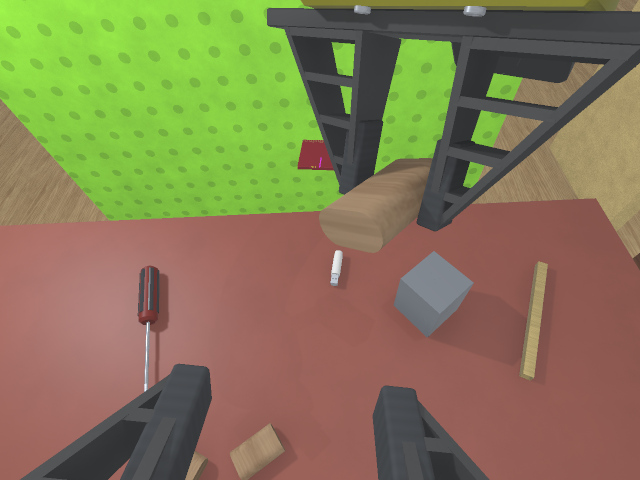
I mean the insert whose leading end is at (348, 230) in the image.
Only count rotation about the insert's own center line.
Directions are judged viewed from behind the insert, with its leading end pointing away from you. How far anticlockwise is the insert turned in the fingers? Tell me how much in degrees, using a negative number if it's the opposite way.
-16.3
